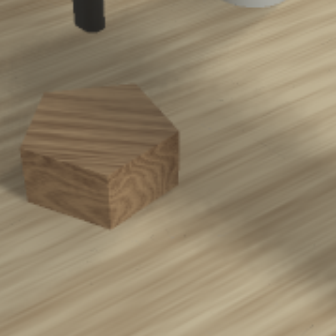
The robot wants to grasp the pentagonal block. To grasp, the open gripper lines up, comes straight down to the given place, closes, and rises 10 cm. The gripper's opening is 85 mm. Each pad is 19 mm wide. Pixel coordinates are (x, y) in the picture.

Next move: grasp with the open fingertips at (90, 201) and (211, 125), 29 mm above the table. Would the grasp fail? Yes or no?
Yes
